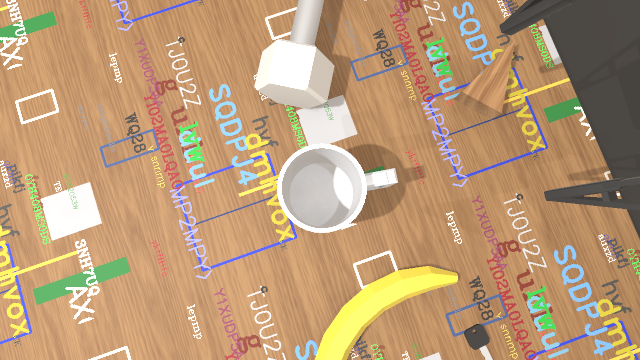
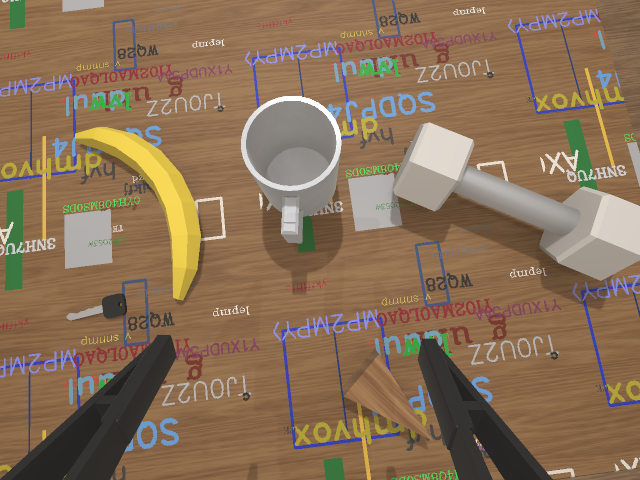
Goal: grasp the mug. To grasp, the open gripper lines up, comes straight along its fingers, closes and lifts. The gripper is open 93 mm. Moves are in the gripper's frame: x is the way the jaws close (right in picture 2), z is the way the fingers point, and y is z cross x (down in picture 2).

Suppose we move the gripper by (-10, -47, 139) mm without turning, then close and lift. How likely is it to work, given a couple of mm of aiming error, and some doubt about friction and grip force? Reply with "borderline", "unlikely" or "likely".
likely

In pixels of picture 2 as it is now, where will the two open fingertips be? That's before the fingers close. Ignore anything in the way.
(231, 148) and (362, 149)
